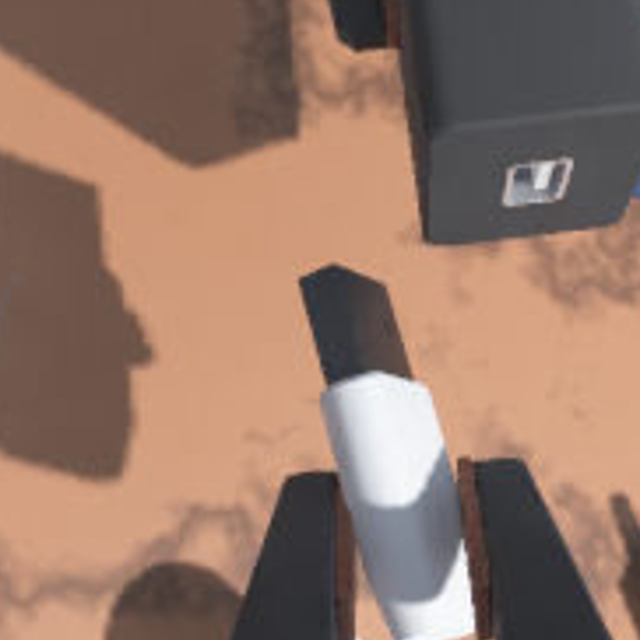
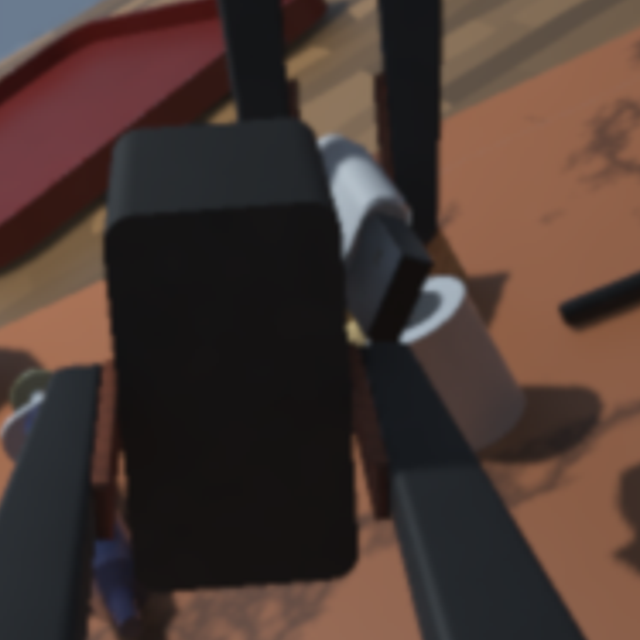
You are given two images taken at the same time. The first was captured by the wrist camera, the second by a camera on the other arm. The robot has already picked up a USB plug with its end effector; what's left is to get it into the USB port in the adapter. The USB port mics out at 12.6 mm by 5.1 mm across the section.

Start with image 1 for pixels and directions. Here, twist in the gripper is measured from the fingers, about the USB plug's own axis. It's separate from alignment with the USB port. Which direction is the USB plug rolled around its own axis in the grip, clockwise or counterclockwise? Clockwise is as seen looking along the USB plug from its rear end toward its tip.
counterclockwise
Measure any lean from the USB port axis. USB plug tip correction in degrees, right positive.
9
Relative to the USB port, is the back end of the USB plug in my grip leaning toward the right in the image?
Yes
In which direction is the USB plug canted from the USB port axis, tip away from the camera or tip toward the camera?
away
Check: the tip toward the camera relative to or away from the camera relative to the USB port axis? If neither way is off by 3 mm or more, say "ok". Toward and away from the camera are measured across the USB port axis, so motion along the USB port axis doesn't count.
away
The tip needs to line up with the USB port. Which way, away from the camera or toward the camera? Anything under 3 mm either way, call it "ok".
toward
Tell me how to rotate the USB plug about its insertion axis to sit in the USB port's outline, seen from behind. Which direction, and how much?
Clockwise, 24 degrees
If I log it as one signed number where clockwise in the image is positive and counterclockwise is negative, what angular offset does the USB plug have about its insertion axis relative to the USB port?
-24°
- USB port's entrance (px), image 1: [536, 183]
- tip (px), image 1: [342, 280]
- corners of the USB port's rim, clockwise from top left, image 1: [515, 167], [567, 160], [556, 198], [508, 203]
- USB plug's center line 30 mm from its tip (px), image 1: [424, 569]
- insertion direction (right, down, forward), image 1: [-0.12, -0.94, 0.33]
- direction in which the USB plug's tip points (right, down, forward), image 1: [-0.27, -0.87, 0.40]
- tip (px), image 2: [400, 302]
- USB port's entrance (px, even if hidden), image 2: [225, 283]
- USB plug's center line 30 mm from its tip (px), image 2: [334, 195]
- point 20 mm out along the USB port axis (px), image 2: [220, 217]
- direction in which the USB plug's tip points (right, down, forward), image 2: [0.18, 0.32, -0.93]
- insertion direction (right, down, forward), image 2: [0.02, 0.25, -0.97]
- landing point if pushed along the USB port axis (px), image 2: [407, 324]
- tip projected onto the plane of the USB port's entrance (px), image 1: [336, 225]
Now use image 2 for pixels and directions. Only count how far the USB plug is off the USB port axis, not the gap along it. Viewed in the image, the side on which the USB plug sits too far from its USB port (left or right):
Right
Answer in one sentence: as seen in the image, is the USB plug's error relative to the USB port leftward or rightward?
Its error is rightward.
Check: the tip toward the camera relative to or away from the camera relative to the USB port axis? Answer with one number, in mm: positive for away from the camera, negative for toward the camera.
9.6
